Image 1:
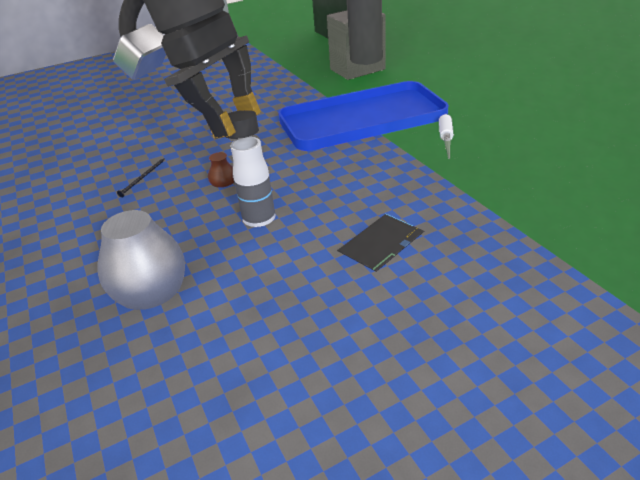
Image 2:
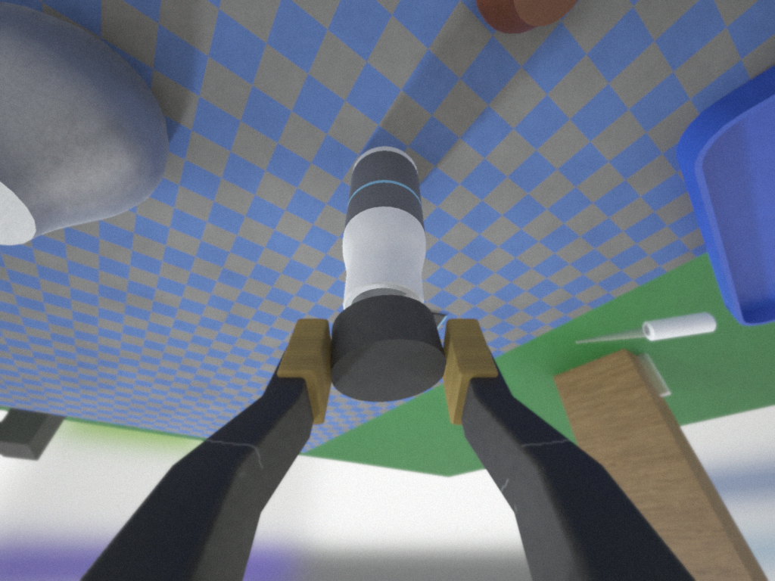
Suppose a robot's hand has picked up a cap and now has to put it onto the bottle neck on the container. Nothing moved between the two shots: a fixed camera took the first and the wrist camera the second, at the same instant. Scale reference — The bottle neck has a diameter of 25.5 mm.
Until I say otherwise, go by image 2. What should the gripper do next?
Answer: Tilt the cap's back end 6° left and 5° farther from the camera, pivoting on its leading end. Move the cap 3 mm farther from the camera. Then slide it straight on.
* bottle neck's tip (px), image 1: (245, 143)
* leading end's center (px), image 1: (241, 132)
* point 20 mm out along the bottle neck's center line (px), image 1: (241, 121)
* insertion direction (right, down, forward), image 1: [0.08, 0.78, 0.62]
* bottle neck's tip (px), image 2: (383, 309)
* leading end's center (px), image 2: (383, 330)
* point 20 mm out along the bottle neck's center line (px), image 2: (383, 367)
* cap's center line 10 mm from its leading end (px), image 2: (387, 359)
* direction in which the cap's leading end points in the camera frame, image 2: [-0.11, -0.70, 0.71]
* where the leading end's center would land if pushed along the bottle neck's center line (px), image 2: (384, 304)
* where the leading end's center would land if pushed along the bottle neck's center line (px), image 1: (243, 142)
